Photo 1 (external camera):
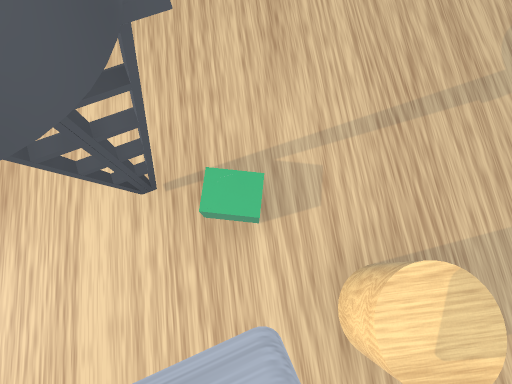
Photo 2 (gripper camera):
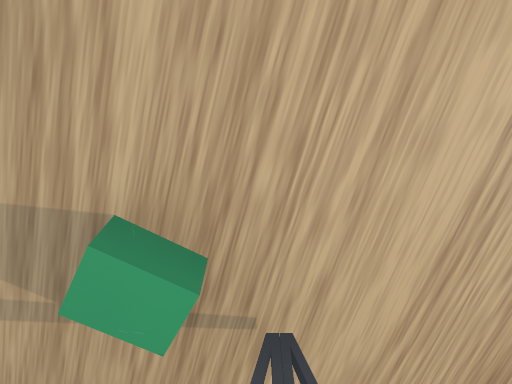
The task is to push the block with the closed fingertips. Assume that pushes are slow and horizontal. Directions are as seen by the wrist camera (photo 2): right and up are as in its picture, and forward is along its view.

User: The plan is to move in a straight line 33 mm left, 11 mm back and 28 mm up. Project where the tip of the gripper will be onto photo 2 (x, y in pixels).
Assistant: (181, 266)

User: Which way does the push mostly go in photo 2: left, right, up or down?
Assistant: left

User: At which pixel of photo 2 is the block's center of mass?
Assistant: (138, 284)

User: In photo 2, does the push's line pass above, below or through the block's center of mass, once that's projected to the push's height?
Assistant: Above it

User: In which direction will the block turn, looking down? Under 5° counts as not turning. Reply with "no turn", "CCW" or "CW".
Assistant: CCW
